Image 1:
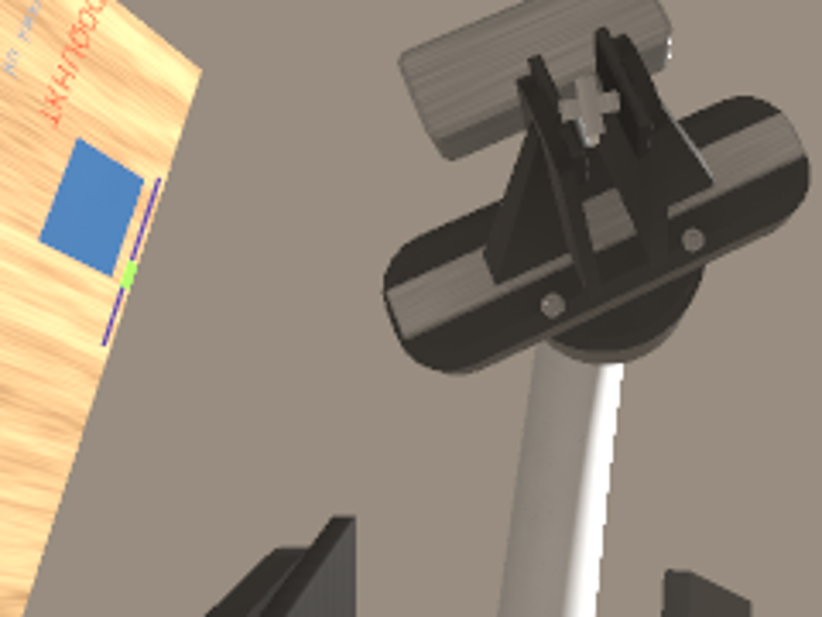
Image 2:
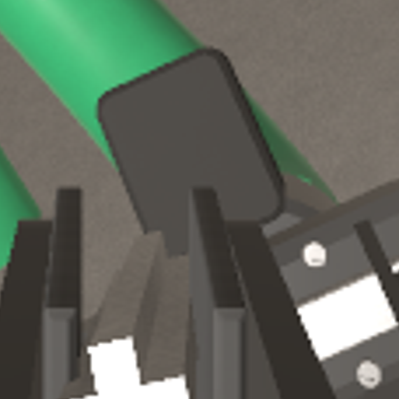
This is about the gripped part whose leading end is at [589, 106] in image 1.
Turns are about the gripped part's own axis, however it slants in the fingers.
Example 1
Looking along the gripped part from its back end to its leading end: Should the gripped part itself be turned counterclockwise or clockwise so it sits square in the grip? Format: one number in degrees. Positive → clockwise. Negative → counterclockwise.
12.6
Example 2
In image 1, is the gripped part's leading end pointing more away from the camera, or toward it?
Toward
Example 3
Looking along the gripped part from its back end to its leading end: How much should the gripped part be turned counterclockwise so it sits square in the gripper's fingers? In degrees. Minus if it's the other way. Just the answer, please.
-12.6
